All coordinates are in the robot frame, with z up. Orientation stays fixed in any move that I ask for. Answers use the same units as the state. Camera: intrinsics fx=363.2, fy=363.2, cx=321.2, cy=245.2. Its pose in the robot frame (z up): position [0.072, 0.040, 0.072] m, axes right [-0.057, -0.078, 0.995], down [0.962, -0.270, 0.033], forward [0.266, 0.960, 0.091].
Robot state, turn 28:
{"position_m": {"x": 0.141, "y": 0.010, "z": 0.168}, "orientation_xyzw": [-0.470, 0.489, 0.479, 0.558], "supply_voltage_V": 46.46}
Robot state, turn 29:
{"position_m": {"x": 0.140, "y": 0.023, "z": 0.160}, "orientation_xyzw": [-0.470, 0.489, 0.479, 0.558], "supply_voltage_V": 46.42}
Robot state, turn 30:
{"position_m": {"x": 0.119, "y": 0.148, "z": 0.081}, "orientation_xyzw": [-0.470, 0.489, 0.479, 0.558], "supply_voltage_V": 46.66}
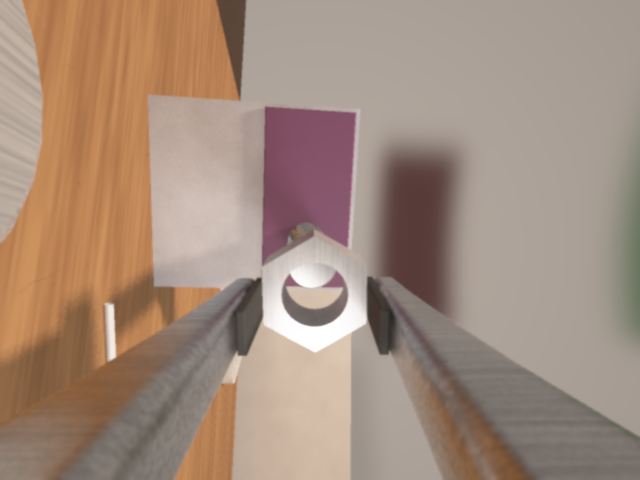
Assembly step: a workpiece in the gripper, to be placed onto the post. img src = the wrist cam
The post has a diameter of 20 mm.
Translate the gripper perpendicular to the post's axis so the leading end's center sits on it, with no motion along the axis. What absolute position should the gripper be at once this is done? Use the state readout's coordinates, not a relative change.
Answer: {"x": 0.116, "y": 0.148, "z": 0.081}
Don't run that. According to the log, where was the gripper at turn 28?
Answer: {"x": 0.141, "y": 0.010, "z": 0.168}
